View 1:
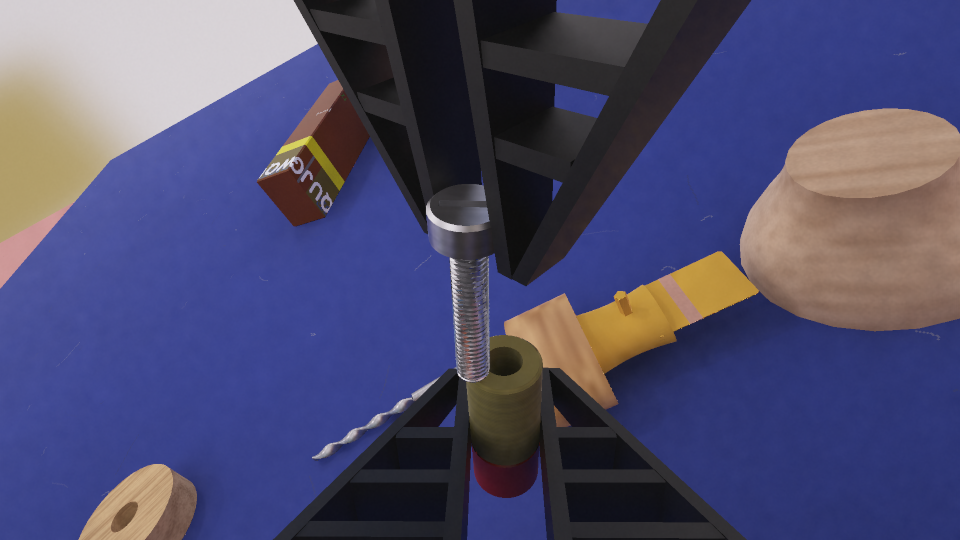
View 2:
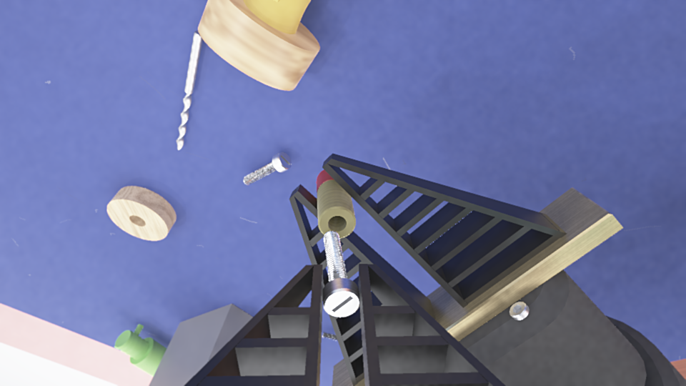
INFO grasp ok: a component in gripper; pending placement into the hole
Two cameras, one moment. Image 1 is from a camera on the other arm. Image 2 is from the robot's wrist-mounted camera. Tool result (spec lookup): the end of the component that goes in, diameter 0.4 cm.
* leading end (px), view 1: (473,370)
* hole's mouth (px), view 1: (503,360)
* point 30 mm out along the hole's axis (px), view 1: (498,130)
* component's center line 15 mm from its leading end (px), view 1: (469,275)
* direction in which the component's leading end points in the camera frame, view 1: [0.01, 0.76, 0.65]
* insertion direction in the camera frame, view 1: [0.04, 0.77, 0.63]
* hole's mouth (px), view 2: (337,223)
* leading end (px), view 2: (331,236)
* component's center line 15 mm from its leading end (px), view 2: (337,275)
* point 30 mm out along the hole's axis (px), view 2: (347,312)
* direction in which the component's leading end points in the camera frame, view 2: [-0.12, -0.47, 0.87]
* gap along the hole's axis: 0.2 mm
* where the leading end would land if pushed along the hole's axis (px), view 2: (331,236)
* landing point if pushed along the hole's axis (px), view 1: (473,371)

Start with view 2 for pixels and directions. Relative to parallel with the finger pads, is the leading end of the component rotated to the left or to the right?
left

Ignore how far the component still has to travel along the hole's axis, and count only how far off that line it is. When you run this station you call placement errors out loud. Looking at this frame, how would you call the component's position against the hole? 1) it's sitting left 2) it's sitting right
1

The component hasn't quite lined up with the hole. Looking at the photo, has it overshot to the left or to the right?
It has overshot to the left.

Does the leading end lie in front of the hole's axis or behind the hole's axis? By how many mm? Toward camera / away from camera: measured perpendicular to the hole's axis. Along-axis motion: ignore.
behind, 3.6 mm

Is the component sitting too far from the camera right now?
Yes

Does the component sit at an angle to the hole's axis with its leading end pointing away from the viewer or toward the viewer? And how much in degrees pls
0°
